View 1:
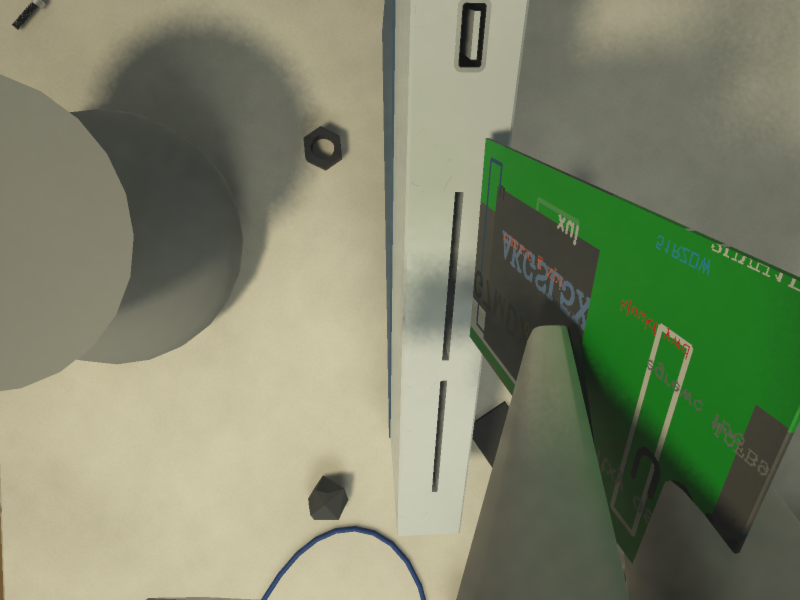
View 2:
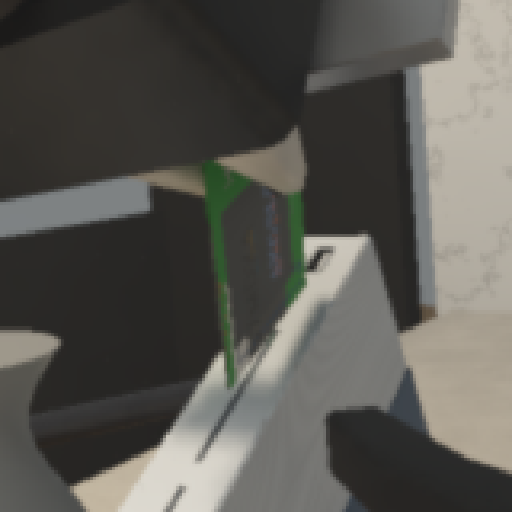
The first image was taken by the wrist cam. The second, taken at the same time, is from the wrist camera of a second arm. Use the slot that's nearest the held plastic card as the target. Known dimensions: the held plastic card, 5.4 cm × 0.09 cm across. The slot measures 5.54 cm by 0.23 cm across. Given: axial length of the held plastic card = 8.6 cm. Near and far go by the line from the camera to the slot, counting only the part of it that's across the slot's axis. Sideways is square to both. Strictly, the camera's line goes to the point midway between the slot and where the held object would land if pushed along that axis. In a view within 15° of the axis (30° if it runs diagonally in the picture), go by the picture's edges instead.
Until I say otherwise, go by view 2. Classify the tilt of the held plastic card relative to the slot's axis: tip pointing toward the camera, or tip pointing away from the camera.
Away

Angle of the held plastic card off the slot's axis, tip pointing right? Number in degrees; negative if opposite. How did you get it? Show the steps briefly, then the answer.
Tip at [269, 334]
30 mm back along its center line: [261, 240]
If it were straight, that would be at [238, 244]
The difference has a component of 23.2 px right
At about 3.88 px/mm, that's 23.2 / 3.88 = 6.0 mm
Its back end leans asin(6.0 / 30) = 12° that way, so its tip points left
Answer: -12

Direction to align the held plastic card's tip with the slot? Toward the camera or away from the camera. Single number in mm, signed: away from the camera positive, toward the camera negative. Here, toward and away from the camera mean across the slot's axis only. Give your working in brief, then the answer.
View 2: tip at [269, 334], slot at [239, 391]
View 1: tip at [478, 246], slot at [451, 284]
Let g be the gap along the axis, d the offset away from view 2's camera, and s the offset to the right in view 2
s ≈ 12.8 mm
In view 2 it looks 12.1 mm out along the axis: 0.8 g + 0.6 d - 0.02 s = 12.1
In view 1 it looks -7.6 mm out along the axis: 0.53 g - 0.81 d - 0.24 s = -7.6
Solving: g = 7.5 mm, d = 10.5 mm
Answer: -10.5

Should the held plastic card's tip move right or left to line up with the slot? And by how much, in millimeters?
Left, 12.8 mm
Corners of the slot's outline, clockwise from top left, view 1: [454, 192], [463, 192], [449, 360], [441, 360]
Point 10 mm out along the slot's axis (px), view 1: [457, 303]
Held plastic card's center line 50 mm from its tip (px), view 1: [585, 347]
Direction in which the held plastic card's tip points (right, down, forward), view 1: [-0.25, -0.44, 0.86]
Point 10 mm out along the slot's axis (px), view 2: [229, 363]
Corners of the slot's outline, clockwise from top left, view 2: [273, 330], [280, 330], [201, 462], [193, 461]
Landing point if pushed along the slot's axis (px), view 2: [276, 355]
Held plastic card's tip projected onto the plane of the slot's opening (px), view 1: [472, 233]

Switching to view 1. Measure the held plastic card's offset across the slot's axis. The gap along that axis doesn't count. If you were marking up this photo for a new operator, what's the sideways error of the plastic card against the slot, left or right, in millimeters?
Right, 10.2 mm
